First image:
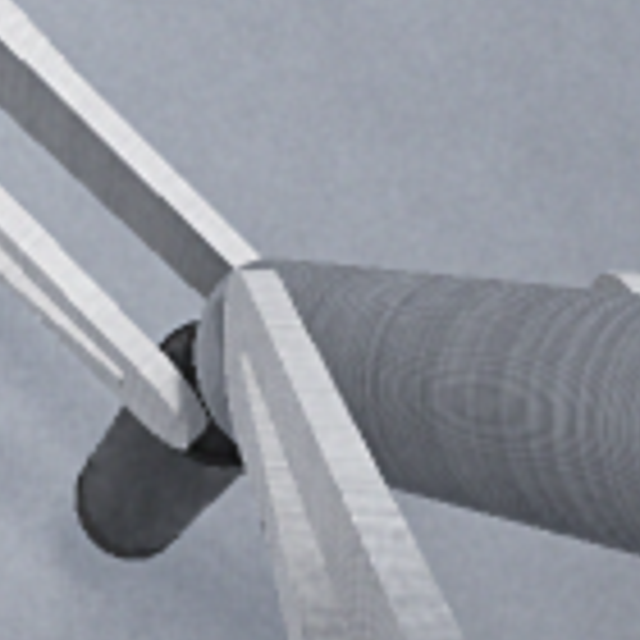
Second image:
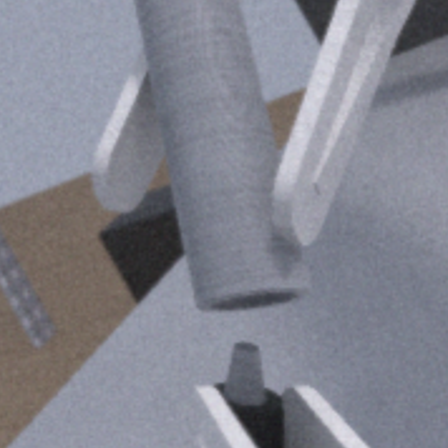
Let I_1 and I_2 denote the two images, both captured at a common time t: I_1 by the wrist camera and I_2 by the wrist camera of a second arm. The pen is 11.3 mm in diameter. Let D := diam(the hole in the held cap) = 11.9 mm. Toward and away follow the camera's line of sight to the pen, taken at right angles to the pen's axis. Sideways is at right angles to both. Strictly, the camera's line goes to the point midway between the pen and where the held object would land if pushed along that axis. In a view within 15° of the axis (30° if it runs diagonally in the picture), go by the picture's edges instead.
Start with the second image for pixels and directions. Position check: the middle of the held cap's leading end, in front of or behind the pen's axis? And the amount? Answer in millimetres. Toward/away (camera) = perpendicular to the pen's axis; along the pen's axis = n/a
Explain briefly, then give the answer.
The second image: leading end at [253, 301], pen at [246, 346]
The first image: leading end at [272, 354], pen at [254, 346]
Let g be the gap along the axis, d the offset away from the second image's camera, and s the offset to the right in the second image
s ≈ 0.7 mm
In the second image it looks 6.3 mm out along the axis: 0.94 g + 0.35 d = 6.3
In the first image it looks 1.5 mm across the axis (right is positive): 0.91 d - 0.4 s = 1.5
Solving: g = 6.0 mm, d = 2.0 mm
So: Behind, 2.0 mm

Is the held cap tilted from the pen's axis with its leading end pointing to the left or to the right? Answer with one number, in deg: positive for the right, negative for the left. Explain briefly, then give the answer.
Leading end at [253, 301]
30 mm back along its center line: [209, 107]
If it were straight, that would be at [261, 91]
The difference has a component of 53.2 px to the left
At about 7.24 px/mm, that's 53.2 / 7.24 = 7.3 mm
Its back end leans asin(7.3 / 30) = 14° that way, so its leading end points to the right
So: 14

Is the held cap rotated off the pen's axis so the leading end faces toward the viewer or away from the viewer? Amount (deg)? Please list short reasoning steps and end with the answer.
If it were straight, the held cap would be seen about 72° from end-on
It's seen about 98° from end-on
Its back end leans 98 - 72 = 26° away from the viewer, so its leading end points toward the viewer
So: Toward, 26°
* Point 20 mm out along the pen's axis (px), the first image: [303, 285]
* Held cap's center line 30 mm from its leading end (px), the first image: [535, 402]
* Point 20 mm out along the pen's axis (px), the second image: [251, 207]
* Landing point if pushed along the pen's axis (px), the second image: [252, 342]
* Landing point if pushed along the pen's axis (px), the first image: [258, 370]

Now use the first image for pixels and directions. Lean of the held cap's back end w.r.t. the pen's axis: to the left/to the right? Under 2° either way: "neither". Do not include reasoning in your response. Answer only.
Right

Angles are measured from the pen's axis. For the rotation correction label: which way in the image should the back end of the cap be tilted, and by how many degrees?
Left, 23°

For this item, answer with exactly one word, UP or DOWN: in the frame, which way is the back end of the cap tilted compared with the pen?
DOWN

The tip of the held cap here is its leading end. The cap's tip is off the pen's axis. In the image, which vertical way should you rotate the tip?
Down
